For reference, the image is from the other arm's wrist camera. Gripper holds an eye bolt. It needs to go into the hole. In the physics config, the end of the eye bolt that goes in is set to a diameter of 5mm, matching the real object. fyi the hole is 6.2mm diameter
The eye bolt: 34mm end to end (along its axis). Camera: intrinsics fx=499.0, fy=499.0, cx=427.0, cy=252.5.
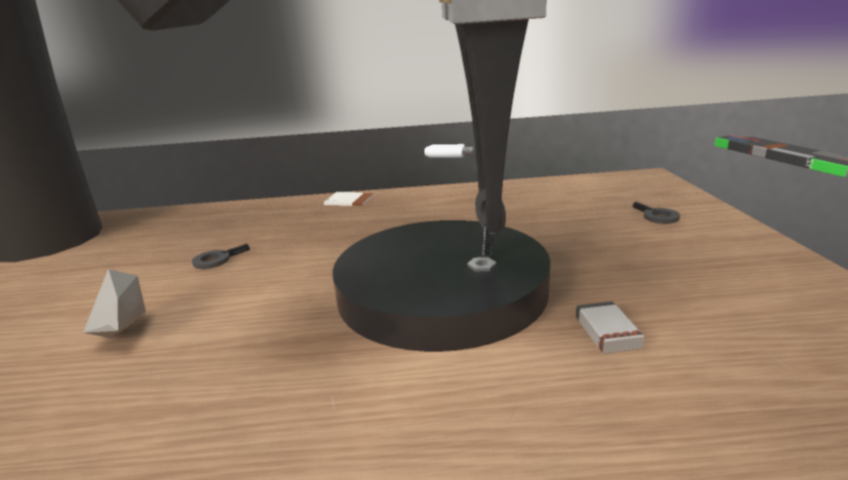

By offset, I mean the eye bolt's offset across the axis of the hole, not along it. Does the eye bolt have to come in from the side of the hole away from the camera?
Yes
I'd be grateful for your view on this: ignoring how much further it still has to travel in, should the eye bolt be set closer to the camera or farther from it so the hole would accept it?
closer
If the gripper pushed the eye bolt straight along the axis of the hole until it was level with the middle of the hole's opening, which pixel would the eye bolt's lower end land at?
(487, 256)
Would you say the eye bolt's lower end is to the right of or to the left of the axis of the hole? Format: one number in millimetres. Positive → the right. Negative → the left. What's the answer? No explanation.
+2.6
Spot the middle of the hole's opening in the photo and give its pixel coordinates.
(481, 262)
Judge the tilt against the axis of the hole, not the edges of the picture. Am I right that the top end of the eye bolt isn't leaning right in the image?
No
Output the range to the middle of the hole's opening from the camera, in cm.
23.7 cm
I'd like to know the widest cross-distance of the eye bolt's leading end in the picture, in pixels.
10
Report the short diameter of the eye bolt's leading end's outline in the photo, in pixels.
5
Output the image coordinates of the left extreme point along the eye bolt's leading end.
(482, 254)
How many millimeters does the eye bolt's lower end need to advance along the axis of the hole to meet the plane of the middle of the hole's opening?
1.3 mm
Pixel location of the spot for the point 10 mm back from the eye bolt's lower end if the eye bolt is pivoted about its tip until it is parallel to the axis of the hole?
(486, 235)
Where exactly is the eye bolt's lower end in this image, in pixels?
(487, 254)
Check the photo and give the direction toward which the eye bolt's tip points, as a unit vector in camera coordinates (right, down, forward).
[0.00, 0.83, 0.55]
